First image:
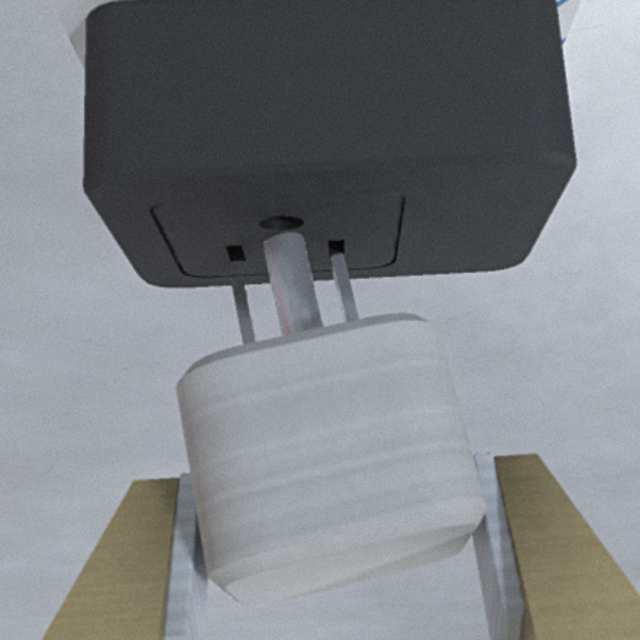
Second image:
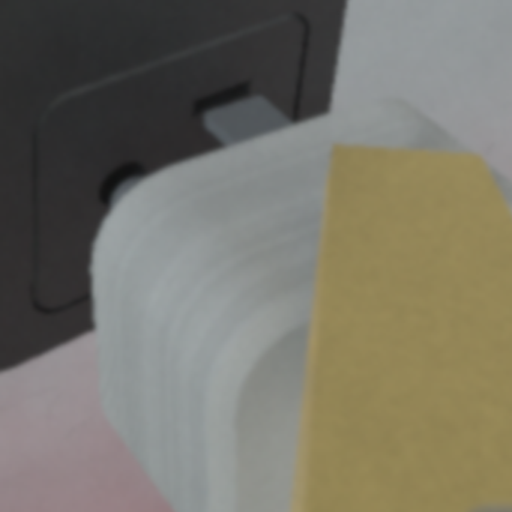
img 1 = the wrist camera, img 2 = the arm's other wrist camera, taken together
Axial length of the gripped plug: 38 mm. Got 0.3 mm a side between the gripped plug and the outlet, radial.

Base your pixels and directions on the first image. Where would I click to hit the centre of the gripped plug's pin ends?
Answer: (285, 256)
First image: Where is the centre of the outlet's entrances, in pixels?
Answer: (284, 238)
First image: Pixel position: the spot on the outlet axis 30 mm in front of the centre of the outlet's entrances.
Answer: (294, 488)
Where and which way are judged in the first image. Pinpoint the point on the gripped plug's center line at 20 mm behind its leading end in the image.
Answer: (319, 414)
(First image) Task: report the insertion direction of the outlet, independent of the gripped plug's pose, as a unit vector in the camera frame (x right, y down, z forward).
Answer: [-0.07, -0.95, 0.30]
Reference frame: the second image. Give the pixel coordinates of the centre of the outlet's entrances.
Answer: (174, 163)
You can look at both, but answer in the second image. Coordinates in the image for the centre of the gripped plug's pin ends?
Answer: (185, 177)
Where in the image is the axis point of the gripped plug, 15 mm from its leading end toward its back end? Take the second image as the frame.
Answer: (264, 257)
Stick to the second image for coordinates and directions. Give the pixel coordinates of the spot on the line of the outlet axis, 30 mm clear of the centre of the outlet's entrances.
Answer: (360, 360)
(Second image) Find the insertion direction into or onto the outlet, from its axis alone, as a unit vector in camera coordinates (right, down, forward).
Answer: [-0.65, -0.52, 0.55]
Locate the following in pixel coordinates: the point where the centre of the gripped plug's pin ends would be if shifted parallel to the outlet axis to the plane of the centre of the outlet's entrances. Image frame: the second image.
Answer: (172, 163)
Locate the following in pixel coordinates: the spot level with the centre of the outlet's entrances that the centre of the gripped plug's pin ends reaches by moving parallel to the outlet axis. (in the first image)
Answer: (284, 238)
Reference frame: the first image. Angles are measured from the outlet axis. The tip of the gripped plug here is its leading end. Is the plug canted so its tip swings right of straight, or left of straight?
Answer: Left
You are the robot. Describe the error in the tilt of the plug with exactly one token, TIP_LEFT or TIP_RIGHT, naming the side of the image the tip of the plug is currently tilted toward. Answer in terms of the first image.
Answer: TIP_LEFT
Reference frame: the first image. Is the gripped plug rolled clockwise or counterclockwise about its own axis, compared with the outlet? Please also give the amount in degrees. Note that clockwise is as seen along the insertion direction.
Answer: 0°
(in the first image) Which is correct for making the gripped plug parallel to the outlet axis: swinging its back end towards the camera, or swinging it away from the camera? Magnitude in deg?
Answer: away, 6°
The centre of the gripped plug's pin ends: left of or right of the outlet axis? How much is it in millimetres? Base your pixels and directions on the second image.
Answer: left, 0.1 mm
